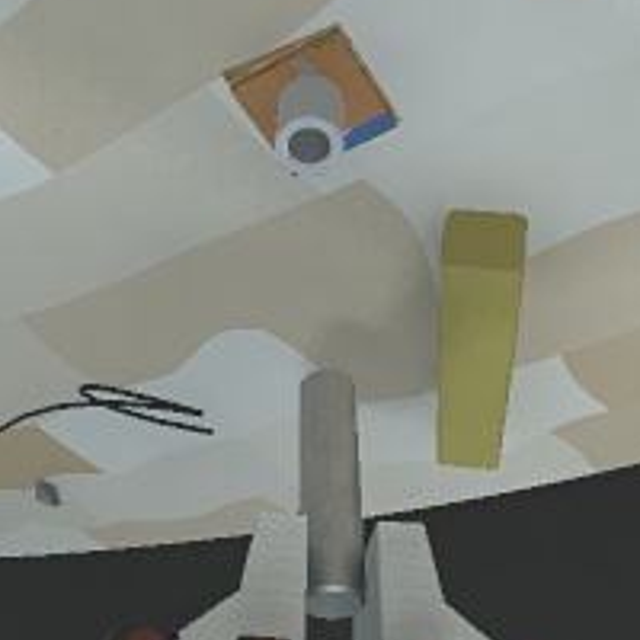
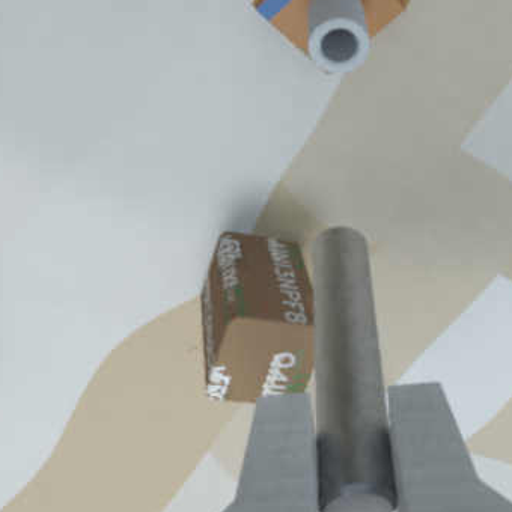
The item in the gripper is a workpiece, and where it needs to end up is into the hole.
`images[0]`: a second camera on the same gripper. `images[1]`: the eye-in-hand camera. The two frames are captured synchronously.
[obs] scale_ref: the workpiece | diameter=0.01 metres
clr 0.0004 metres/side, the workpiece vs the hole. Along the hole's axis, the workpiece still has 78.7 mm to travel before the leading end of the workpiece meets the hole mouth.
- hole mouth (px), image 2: (339, 46)
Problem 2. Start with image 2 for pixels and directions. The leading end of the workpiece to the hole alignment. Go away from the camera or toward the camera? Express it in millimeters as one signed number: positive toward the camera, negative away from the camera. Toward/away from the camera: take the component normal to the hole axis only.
0.0
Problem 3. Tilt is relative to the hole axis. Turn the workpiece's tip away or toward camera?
away
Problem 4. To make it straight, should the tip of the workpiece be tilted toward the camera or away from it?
The tip should be tilted 2° away from the camera.
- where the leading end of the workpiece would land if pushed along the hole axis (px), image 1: (326, 149)
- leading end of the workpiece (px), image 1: (327, 385)
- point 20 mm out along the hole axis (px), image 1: (308, 193)
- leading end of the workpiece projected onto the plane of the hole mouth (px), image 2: (324, 48)
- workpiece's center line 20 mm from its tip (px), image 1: (329, 473)
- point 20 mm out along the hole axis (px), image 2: (343, 81)
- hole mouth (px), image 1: (309, 147)
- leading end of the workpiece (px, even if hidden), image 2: (339, 243)
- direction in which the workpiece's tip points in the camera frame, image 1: [-0.04, -0.59, 0.81]
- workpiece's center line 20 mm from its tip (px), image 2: (346, 338)
